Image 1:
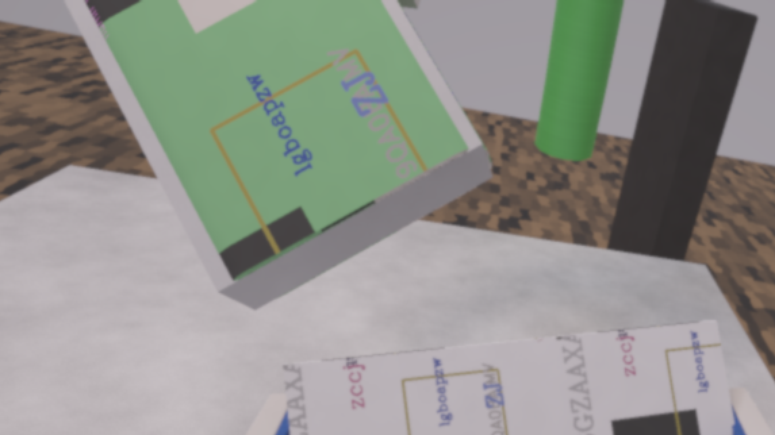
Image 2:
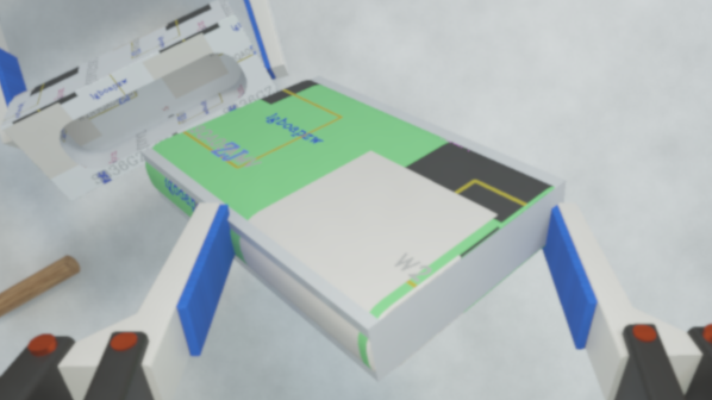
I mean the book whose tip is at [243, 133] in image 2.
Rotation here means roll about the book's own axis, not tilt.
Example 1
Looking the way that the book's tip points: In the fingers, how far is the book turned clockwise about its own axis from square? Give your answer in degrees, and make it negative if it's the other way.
-8.3
